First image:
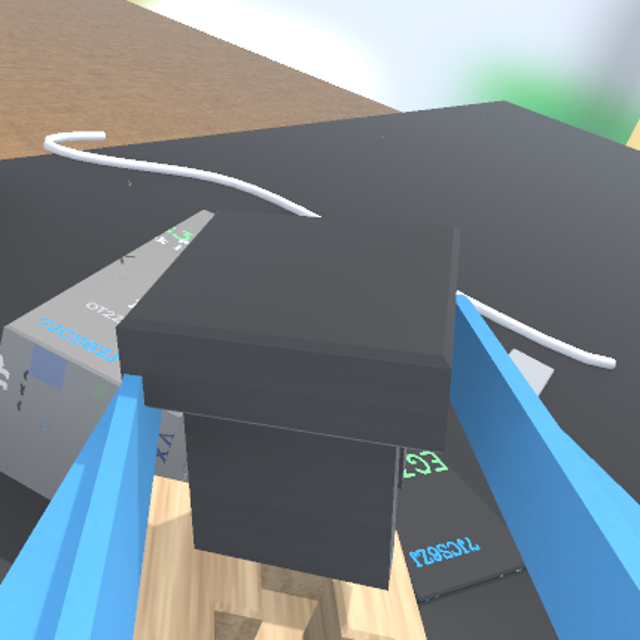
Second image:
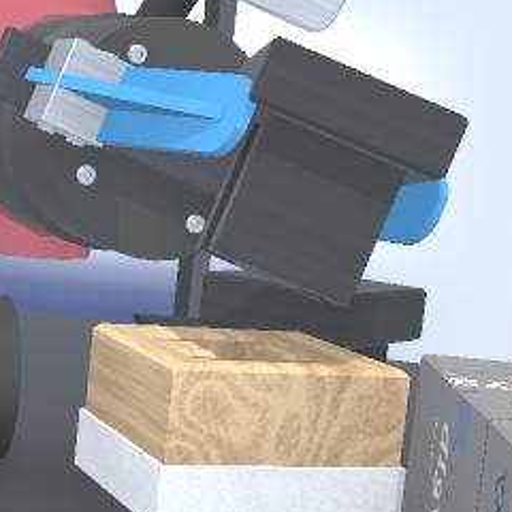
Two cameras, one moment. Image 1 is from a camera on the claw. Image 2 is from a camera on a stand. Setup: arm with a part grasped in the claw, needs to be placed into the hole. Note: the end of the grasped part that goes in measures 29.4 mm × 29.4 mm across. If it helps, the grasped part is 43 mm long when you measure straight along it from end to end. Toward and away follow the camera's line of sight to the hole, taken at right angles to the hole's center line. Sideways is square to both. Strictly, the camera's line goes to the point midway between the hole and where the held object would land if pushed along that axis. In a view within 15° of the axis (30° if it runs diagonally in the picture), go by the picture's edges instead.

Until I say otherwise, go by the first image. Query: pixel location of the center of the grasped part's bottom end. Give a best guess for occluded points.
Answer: x=307, y=500
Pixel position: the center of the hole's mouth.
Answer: x=301, y=591
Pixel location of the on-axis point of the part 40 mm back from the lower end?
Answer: x=307, y=284
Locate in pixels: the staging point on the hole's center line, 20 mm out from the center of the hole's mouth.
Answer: x=340, y=503
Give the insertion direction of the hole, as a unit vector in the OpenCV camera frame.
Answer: [-0.28, 0.88, 0.38]
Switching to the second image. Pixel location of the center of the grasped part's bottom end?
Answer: x=268, y=276
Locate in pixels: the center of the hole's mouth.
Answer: x=235, y=347
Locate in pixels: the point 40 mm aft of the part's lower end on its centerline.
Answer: x=344, y=99
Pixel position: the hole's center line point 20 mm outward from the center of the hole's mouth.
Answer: x=245, y=253
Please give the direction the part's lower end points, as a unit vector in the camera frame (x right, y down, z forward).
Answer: [-0.39, 0.92, 0.03]
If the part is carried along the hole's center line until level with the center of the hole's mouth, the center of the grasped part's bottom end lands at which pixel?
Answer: x=259, y=351
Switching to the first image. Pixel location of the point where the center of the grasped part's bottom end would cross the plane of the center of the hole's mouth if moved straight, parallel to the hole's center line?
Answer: x=278, y=568
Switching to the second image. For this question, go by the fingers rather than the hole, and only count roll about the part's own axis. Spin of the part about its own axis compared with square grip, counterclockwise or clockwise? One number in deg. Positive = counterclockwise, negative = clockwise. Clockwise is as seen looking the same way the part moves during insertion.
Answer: -17.4
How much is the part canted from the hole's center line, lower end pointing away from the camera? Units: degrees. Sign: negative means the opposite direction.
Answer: -8.0
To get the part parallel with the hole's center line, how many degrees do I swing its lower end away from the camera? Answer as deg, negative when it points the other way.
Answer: 8.0
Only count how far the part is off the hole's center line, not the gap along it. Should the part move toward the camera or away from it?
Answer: away
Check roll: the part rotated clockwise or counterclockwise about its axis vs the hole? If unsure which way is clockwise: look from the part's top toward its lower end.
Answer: clockwise
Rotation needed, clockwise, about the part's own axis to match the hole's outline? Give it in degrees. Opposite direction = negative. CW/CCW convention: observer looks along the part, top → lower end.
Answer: -17.4
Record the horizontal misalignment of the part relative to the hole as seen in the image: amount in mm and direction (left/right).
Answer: 5.1 mm right
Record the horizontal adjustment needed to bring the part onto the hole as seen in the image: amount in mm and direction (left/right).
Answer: 5.1 mm left
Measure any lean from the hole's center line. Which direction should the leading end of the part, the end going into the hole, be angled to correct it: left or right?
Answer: right
